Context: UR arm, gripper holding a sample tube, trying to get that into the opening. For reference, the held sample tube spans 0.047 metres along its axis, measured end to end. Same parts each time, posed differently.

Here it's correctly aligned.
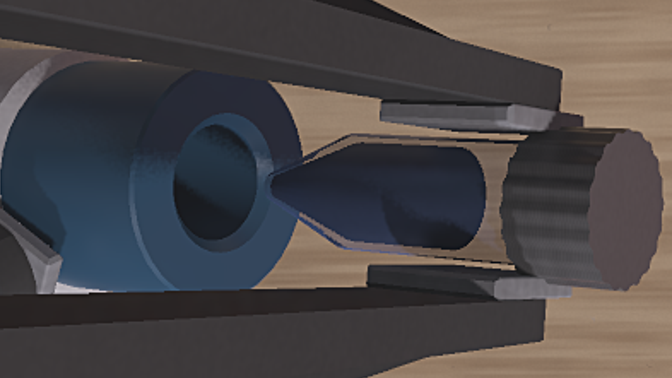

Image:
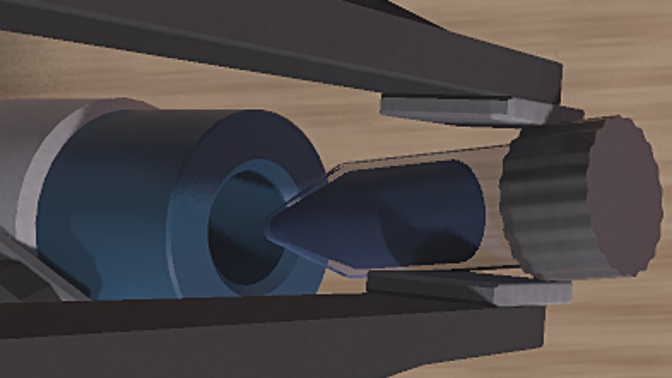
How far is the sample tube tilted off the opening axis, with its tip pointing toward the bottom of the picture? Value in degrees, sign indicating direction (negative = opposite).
6
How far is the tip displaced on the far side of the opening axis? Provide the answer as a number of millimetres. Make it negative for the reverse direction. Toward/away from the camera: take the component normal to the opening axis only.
-4
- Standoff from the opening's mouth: 6 mm

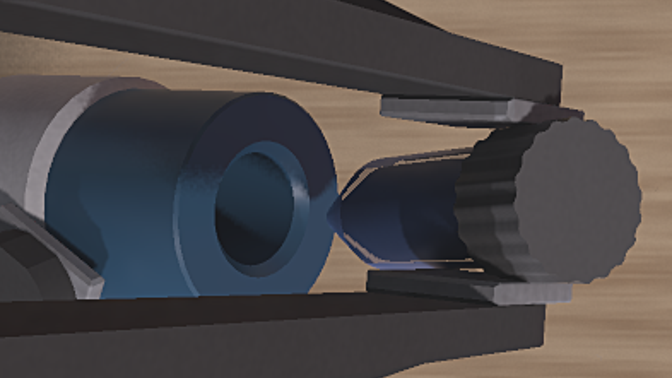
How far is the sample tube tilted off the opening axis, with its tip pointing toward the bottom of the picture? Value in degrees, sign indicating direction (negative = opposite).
4
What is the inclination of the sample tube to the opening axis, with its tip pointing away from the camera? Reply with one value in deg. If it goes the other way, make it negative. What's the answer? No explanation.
21
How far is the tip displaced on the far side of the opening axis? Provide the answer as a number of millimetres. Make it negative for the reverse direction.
6
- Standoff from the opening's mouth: 7 mm

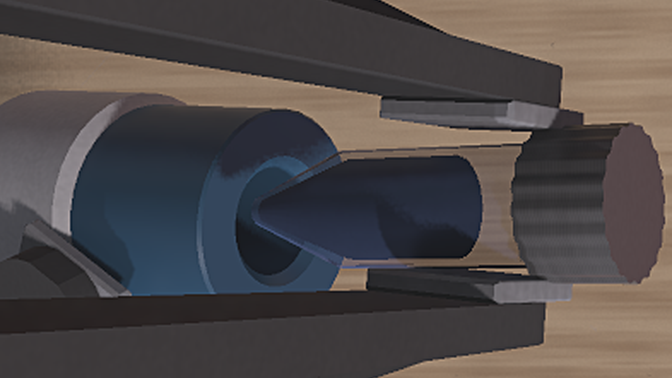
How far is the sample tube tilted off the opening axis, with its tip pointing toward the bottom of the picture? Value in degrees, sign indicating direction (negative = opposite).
5
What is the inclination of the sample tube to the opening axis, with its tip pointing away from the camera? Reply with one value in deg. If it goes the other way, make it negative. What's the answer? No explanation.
-4
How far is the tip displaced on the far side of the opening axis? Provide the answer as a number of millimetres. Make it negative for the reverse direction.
-15
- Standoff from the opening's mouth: 10 mm

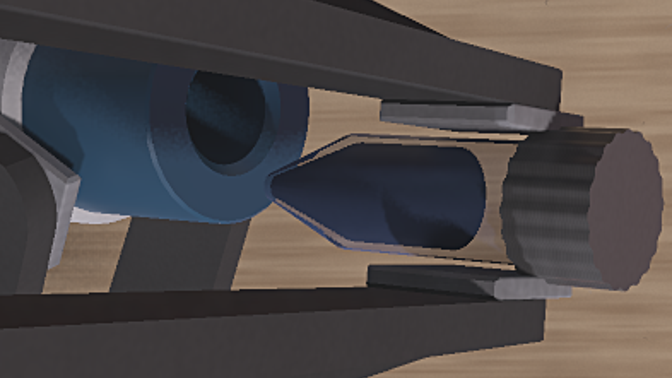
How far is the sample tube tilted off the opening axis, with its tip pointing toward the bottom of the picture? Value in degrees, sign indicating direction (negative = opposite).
0
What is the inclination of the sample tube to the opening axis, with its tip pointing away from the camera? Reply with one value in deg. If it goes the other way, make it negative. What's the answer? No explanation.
0
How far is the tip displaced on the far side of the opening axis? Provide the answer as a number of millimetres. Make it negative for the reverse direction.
-7
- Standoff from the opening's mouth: 13 mm

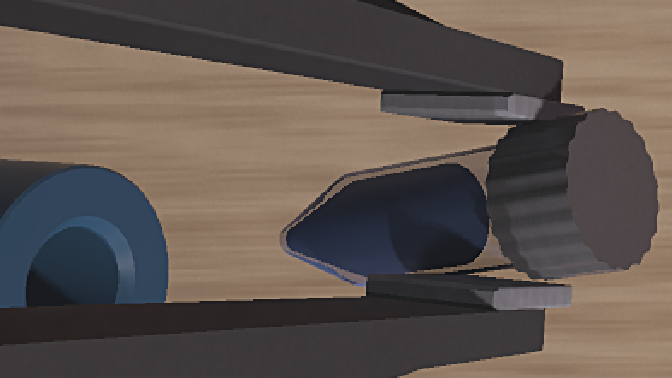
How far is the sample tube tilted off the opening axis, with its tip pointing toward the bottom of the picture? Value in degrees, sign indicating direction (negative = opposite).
10
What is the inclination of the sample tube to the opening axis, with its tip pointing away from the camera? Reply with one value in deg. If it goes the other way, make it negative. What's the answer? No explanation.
9
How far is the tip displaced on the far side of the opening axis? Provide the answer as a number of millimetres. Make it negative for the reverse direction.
10
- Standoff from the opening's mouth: 22 mm

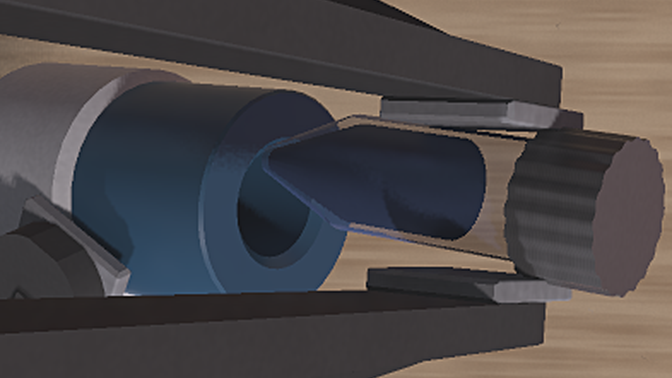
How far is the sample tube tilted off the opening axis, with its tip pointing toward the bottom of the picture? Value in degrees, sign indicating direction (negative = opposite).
-3
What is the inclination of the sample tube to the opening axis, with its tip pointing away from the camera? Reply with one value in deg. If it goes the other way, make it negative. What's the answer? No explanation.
-1
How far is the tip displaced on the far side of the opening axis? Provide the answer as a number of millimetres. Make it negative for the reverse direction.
-13
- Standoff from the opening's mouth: 8 mm

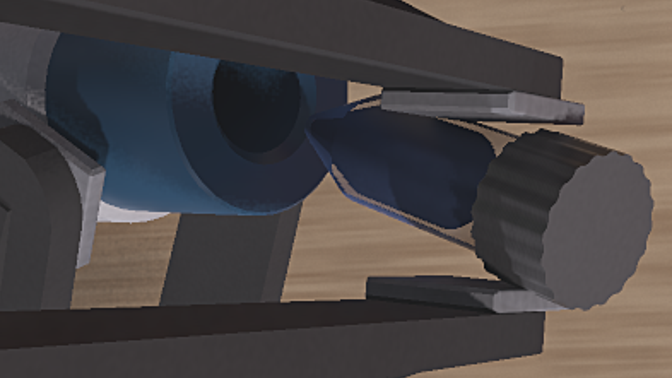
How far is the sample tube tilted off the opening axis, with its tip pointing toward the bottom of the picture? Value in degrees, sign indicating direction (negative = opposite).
-13
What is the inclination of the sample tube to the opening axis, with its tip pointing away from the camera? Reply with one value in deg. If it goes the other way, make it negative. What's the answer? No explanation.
9
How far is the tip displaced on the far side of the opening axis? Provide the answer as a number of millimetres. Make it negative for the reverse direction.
5
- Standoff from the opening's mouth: 3 mm
